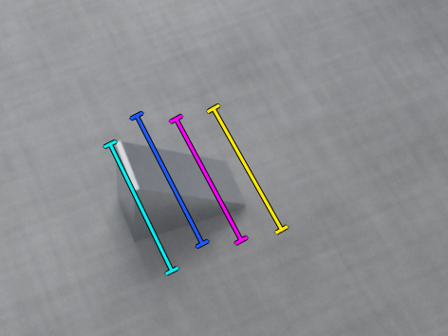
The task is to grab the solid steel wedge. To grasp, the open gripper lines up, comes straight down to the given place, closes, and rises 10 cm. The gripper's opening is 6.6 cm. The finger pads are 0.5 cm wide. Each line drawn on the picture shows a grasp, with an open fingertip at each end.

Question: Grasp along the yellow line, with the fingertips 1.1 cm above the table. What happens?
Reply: The fingers miss it, and close on air.
